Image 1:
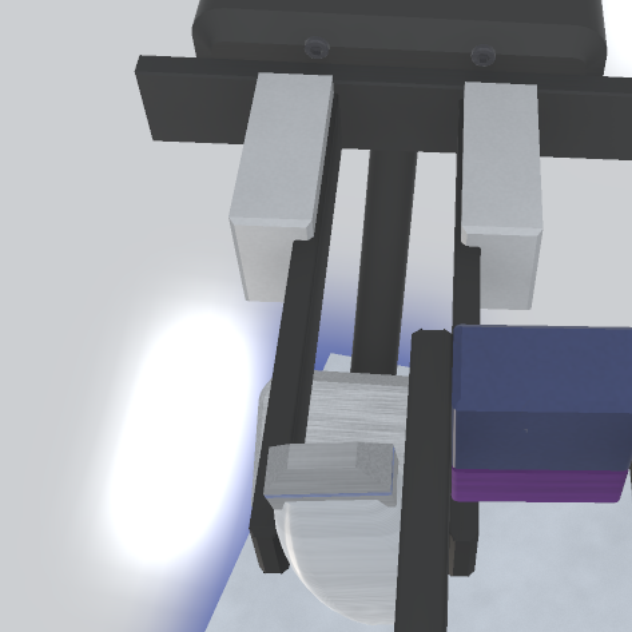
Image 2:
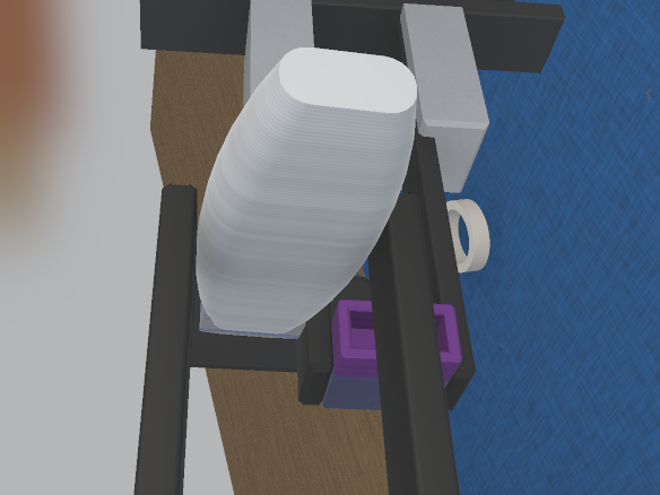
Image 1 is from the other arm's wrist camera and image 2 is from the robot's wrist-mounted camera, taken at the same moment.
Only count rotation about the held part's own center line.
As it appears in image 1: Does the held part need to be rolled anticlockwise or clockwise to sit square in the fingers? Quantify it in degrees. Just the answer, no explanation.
0°
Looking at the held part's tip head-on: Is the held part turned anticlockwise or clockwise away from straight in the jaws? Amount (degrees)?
0°
